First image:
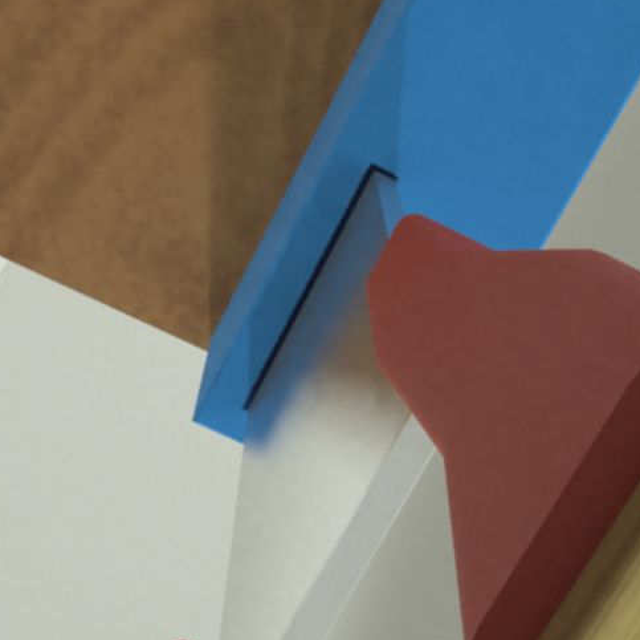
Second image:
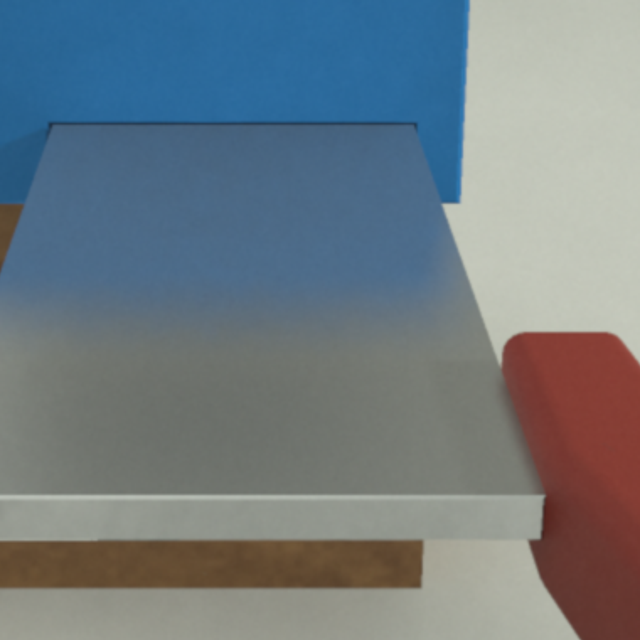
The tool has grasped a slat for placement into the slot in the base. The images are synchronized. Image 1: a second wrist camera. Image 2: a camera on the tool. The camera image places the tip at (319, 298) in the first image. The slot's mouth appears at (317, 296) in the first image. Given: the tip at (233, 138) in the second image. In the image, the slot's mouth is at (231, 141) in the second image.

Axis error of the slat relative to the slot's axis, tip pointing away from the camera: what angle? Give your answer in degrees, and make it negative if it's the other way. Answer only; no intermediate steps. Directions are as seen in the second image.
0
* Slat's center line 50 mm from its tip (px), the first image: (321, 461)
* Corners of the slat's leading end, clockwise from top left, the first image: (374, 170), (396, 180), (268, 419), (248, 409)
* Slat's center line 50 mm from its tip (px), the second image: (233, 342)
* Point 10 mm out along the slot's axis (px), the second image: (231, 172)
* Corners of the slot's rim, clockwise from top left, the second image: (47, 123), (416, 123), (414, 159), (48, 159)
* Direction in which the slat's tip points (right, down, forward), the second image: [0.00, -0.29, 0.96]
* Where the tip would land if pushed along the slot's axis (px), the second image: (233, 138)
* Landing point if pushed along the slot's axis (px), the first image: (319, 298)
